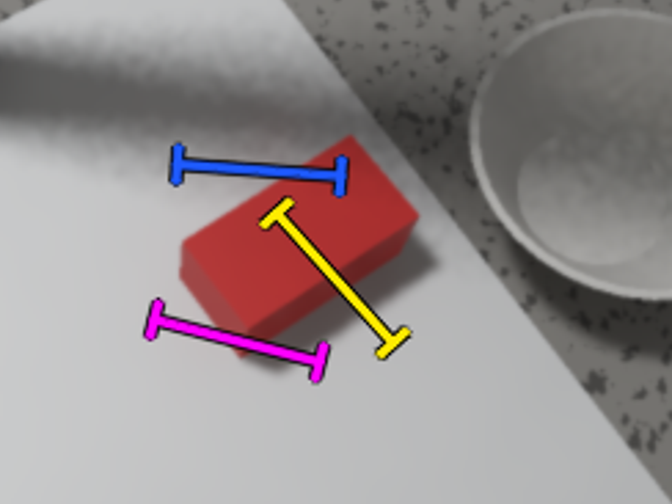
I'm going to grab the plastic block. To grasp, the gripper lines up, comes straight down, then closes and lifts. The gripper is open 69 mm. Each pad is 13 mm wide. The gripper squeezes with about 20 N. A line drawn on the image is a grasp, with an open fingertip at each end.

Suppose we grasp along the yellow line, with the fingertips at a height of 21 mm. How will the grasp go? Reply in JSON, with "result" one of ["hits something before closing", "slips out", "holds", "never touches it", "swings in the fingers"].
{"result": "hits something before closing"}
